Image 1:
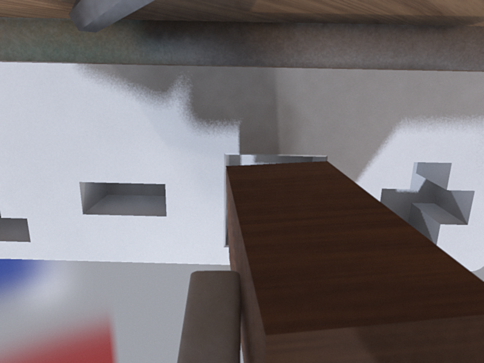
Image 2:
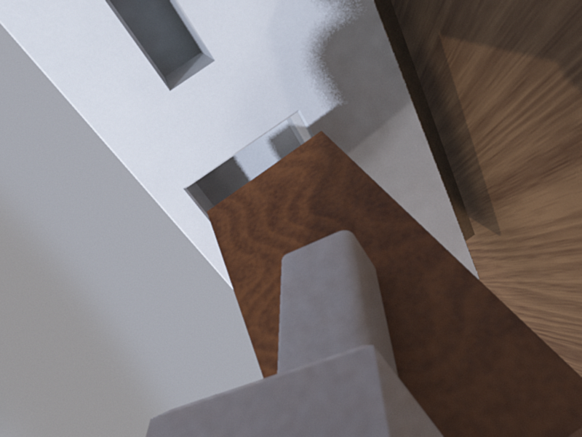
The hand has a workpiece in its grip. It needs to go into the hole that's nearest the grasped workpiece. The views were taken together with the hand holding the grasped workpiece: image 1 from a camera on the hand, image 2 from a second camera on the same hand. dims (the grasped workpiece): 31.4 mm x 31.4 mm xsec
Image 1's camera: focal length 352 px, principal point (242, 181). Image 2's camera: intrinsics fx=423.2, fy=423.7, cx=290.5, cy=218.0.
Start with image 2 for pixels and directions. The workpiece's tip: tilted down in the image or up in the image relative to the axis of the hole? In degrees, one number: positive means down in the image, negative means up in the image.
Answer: -8
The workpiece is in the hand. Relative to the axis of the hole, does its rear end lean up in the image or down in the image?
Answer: Down
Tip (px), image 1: (276, 211)
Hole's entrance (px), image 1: (273, 203)
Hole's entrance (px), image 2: (276, 200)
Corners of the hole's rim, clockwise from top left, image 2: (186, 188), (298, 112), (352, 210), (256, 276)
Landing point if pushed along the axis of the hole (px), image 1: (274, 198)
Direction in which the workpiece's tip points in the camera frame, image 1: [-0.11, -0.31, 0.94]
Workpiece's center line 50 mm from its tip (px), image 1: (331, 317)
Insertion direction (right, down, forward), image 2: [-0.31, -0.42, 0.85]
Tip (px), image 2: (296, 215)
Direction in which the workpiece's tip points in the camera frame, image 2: [-0.33, -0.53, 0.78]
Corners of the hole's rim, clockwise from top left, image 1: (225, 154), (325, 157), (318, 248), (225, 245)
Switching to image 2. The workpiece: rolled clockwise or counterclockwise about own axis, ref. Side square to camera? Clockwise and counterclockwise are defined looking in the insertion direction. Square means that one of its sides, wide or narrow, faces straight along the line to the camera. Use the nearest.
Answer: Counterclockwise
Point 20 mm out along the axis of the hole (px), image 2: (300, 233)
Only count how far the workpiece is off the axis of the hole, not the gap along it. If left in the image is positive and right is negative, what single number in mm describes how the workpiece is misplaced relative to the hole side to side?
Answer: -1.5 mm
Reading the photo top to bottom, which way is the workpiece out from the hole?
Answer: Toward the top
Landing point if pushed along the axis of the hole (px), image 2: (281, 197)
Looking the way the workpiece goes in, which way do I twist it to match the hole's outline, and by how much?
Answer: Clockwise, 2°
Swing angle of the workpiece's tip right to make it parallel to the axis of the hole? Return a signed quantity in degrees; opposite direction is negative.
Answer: +1
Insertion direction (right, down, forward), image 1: [0.02, -0.27, 0.96]
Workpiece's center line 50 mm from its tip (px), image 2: (406, 386)
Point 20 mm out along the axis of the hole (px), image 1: (278, 225)
